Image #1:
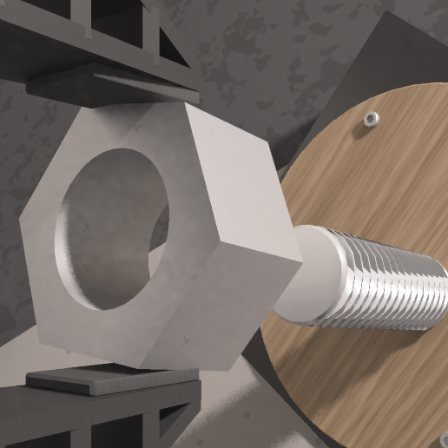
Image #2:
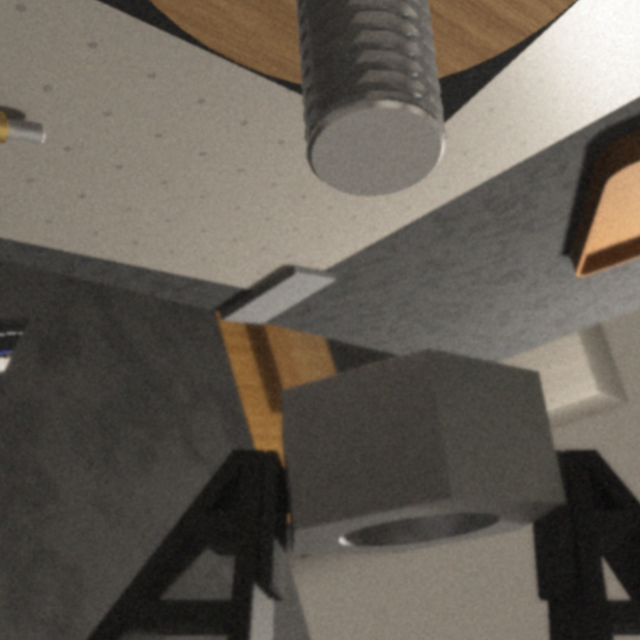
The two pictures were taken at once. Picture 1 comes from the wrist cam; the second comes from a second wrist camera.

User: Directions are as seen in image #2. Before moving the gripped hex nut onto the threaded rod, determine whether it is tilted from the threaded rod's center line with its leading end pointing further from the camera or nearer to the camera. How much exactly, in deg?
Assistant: 0°
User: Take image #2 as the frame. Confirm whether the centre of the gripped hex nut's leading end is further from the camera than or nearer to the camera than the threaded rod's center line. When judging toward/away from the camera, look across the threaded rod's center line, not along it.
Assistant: further
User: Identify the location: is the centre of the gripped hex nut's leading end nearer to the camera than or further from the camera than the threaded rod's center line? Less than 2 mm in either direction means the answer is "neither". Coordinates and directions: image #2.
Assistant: further
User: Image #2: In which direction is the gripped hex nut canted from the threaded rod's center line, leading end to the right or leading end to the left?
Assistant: left
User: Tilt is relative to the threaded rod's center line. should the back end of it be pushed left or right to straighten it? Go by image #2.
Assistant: left
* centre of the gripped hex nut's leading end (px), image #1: (199, 249)
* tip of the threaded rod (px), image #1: (300, 274)
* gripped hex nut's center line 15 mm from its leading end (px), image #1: (135, 234)
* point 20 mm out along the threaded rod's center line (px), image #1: (246, 265)
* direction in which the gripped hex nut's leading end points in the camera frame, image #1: [0.53, 0.12, 0.84]
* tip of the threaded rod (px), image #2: (376, 155)
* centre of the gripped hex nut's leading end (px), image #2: (401, 406)
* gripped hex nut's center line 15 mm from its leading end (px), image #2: (414, 496)
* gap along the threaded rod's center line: 42 mm
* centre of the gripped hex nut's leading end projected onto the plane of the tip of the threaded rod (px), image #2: (379, 181)
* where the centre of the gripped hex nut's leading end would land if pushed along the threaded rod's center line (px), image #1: (325, 271)
